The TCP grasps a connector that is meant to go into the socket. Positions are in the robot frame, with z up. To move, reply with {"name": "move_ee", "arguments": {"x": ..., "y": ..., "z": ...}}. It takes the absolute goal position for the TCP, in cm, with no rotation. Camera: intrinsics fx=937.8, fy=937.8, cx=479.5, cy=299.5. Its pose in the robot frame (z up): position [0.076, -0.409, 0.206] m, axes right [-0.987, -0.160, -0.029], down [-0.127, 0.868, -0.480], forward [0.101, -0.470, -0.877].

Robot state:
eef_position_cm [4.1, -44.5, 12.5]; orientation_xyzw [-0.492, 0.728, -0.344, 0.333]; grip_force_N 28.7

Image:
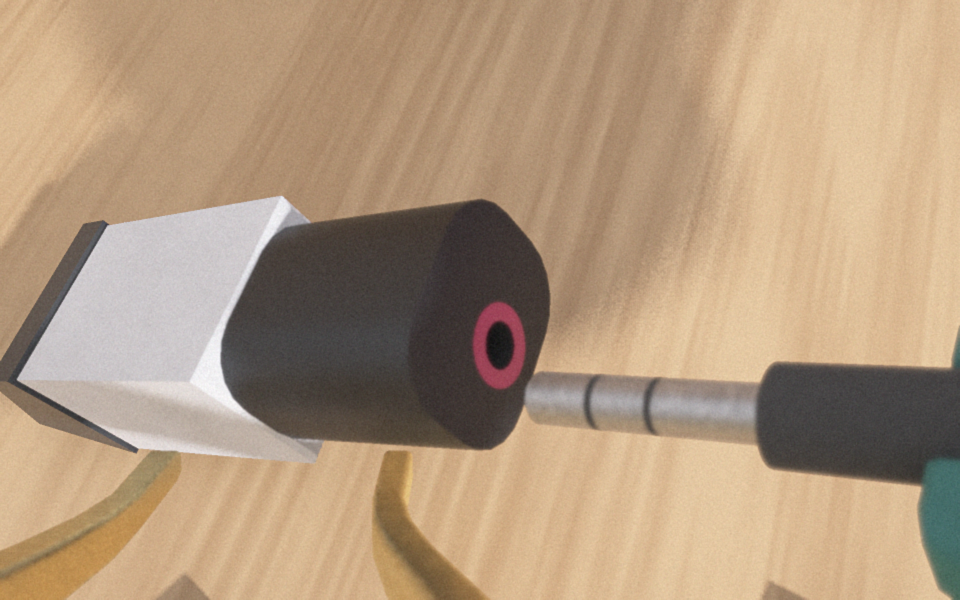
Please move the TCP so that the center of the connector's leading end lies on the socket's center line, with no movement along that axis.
{"name": "move_ee", "arguments": {"x": 3.7, "y": -45.5, "z": 12.1}}
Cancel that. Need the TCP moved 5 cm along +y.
{"name": "move_ee", "arguments": {"x": 4.1, "y": -39.5, "z": 12.5}}
